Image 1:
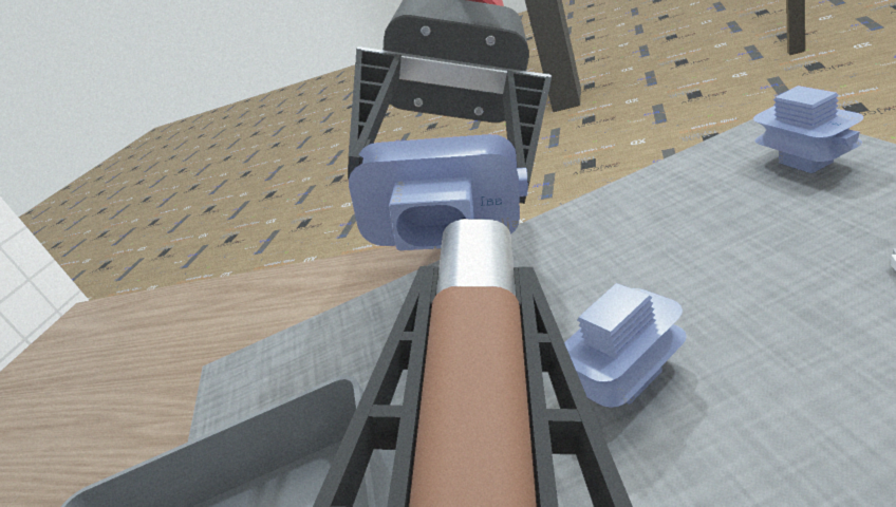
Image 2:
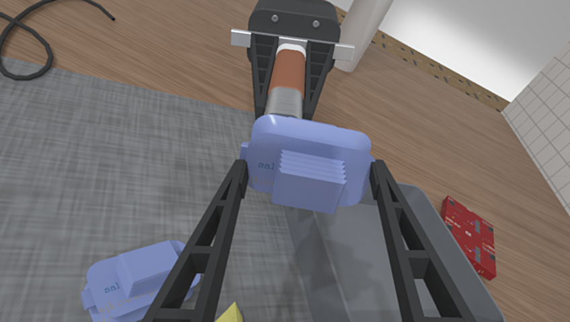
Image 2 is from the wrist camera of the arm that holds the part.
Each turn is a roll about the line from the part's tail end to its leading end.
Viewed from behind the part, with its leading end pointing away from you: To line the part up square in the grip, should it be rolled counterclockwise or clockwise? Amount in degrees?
counterclockwise, 13 degrees

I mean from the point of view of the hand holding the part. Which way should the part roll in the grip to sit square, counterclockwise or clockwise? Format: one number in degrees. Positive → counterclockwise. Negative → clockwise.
13
